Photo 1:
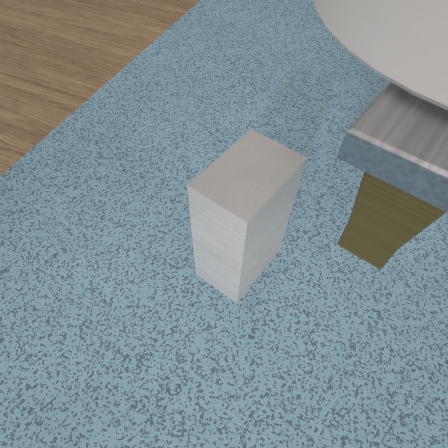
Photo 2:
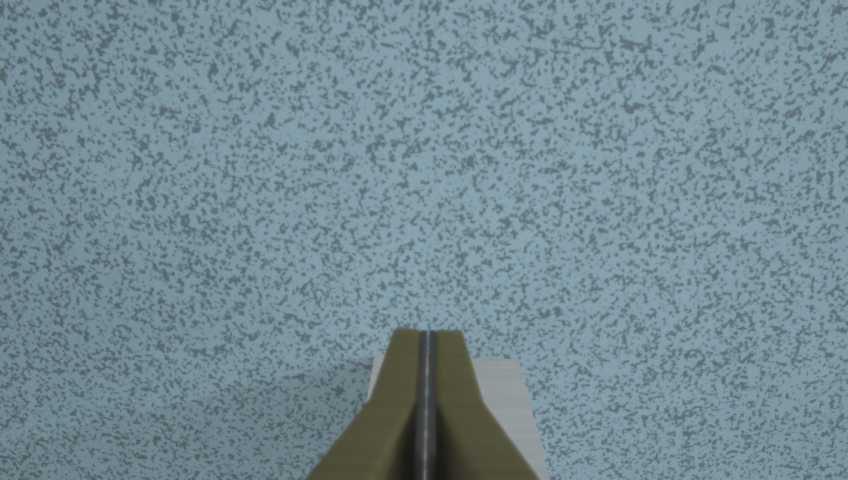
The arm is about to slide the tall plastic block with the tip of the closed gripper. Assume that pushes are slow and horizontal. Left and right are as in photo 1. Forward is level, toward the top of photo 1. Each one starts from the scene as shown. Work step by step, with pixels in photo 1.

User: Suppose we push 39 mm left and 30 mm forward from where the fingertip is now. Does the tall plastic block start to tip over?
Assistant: Center of mass: (243, 224)
Path: (364, 247) to (263, 189)
The push is 64 mm up, and the edge of the base is 16 mm past the center of mass.
Tipping takes table friction over about 0.2, and most tables have more.
Answer: Yes.

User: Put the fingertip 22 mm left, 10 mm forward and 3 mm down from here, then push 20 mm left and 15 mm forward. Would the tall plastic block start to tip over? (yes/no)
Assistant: Center of mass: (243, 224)
Path: (306, 231) to (258, 203)
The push is 61 mm up, and the edge of the base is 15 mm past the center of mass.
Tipping takes table friction over about 0.2, and most tables have more.
Answer: yes

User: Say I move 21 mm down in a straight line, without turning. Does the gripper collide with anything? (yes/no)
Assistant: Path of the gripper's tip: (364, 247) to (347, 271)
Height above the table: 64 mm to 43 mm
Nothing is in the way.
Answer: no
